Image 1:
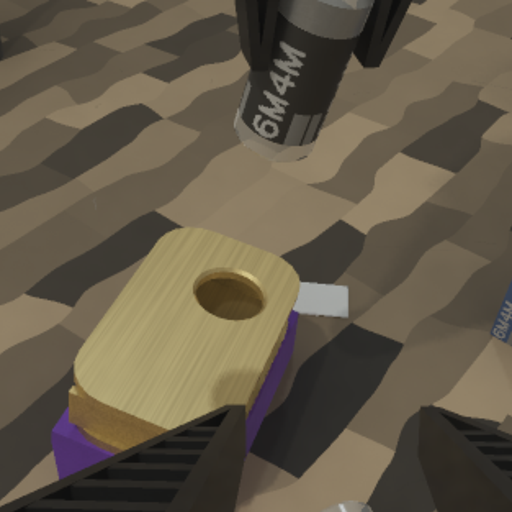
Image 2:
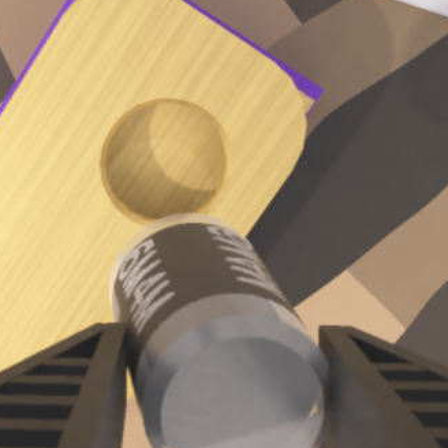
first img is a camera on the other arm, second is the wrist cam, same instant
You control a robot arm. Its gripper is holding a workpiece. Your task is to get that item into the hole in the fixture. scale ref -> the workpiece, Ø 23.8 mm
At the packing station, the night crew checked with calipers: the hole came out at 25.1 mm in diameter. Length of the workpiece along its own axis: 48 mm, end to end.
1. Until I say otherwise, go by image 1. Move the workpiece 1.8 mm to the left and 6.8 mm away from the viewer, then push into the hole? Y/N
No. Swing the workpiece's back end 5.8° to the left, pivoting on its leading end. Then make that move, and guide it straight in.
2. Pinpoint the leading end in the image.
x=272, y=140
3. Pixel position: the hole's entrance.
x=230, y=293
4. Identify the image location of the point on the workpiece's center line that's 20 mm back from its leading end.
x=294, y=77
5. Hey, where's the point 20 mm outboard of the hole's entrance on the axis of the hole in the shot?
x=240, y=250
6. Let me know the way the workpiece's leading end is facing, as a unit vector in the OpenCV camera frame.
[-0.25, 0.58, 0.78]
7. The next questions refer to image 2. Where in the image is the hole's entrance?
x=166, y=164
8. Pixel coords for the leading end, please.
x=183, y=282
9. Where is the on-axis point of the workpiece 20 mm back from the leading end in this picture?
x=204, y=329
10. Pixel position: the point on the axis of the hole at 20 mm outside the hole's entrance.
x=172, y=182
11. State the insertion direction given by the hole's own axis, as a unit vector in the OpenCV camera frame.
[0.04, -0.28, 0.96]
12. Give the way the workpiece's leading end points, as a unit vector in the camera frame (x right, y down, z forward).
[-0.04, -0.34, 0.94]
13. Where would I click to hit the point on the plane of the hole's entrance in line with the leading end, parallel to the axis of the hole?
x=161, y=197
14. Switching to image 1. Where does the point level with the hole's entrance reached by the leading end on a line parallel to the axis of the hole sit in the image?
x=232, y=306
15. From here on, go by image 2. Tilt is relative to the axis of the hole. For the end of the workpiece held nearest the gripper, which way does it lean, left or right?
right
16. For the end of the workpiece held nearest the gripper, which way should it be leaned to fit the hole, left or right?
left
